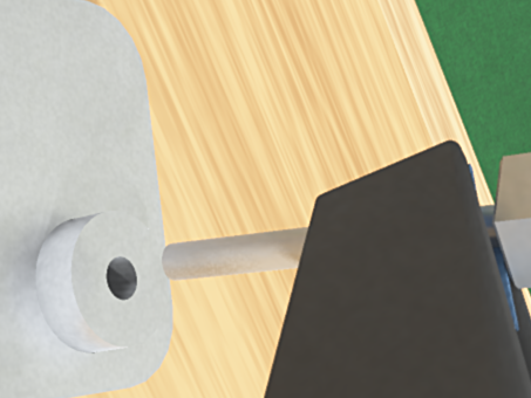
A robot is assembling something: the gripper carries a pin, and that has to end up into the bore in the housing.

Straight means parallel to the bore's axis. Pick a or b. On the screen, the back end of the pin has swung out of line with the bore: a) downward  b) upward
a
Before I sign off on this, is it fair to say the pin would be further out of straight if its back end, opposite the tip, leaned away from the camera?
Yes
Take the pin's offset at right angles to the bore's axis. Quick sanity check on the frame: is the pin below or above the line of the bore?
Above
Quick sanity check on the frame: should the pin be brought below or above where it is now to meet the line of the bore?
Below
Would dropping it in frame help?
Yes
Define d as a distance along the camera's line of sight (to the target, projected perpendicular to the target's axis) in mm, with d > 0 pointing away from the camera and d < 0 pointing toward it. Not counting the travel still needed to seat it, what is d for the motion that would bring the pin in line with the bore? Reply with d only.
0.8
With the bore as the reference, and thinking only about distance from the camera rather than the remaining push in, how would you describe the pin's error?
Closer to the camera than the target
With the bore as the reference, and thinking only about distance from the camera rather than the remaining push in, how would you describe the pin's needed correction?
Further from the camera
